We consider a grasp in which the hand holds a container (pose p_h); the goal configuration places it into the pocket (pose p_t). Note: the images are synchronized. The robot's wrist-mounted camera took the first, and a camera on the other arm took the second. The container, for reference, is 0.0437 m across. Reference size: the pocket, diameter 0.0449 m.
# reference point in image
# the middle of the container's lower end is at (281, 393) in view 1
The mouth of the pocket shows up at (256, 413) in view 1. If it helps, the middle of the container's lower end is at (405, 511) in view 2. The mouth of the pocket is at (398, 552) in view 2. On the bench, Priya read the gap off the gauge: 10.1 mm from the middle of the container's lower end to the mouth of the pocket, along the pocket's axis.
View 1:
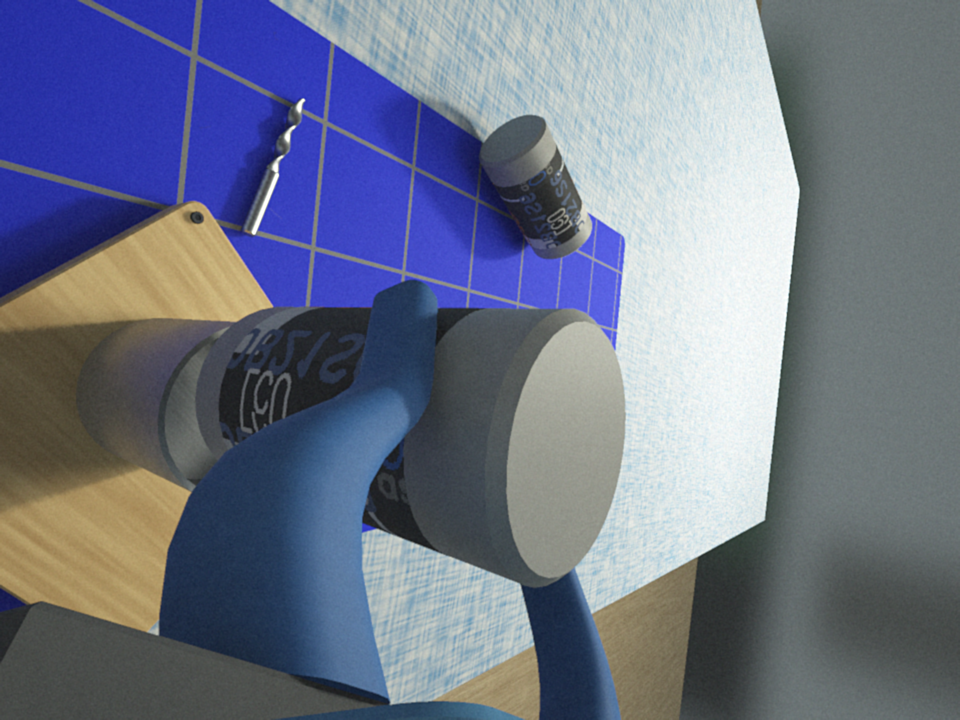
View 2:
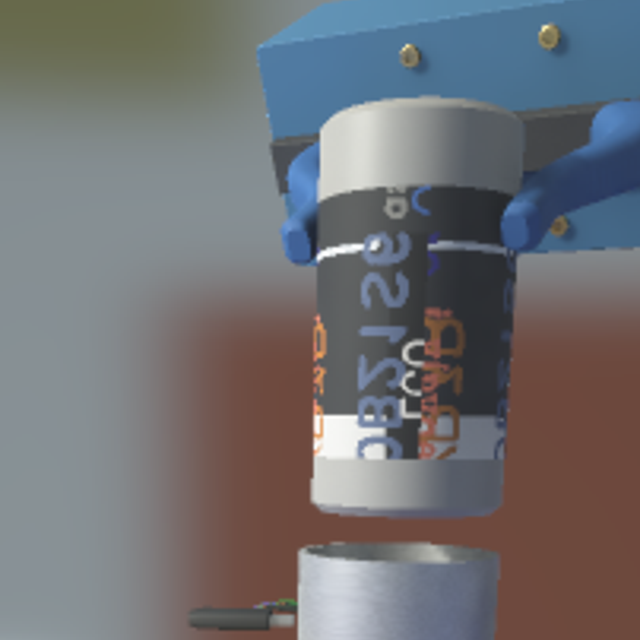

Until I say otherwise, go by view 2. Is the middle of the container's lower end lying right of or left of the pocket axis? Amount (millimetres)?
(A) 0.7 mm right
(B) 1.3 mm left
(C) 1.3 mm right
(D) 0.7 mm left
C
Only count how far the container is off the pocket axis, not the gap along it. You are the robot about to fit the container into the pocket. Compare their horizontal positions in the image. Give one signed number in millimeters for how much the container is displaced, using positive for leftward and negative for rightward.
-1.3 mm
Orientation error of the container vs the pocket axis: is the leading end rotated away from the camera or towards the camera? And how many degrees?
0°
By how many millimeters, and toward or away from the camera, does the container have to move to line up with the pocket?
6.4 mm away from the camera.
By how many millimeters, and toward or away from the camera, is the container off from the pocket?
6.4 mm toward the camera.
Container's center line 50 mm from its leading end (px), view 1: (425, 419)
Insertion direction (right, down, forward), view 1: [-0.80, -0.07, 0.60]
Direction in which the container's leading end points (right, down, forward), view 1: [-0.80, -0.07, 0.60]
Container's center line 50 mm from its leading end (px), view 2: (415, 283)
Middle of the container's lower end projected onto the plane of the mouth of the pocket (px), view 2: (404, 554)
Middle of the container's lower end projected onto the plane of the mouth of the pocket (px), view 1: (259, 388)
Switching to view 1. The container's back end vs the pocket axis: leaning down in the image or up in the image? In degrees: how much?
0°
